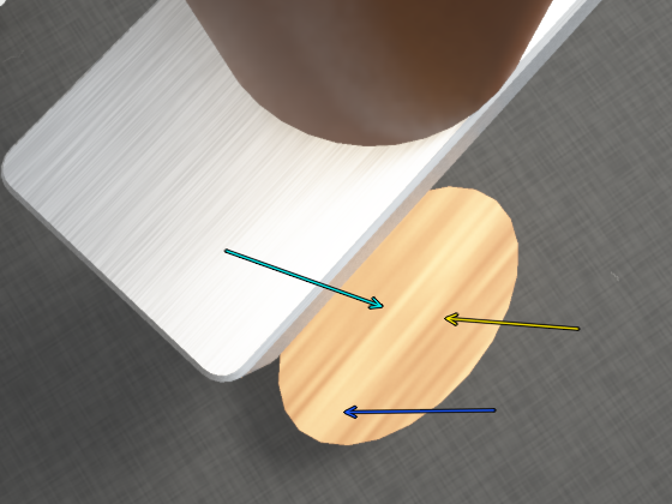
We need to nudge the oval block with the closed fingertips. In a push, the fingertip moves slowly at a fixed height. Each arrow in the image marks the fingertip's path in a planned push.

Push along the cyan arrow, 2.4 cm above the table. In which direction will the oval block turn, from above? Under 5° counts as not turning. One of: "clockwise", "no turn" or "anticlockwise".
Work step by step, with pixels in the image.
The push goes from (226, 250) to (380, 306).
In the image, it goes mostly right.
The center of mass is at (398, 312).
The push's line passes through the center of mass.
Pushing right, through the center of mass, slides it with almost no turn.
Answer: no turn
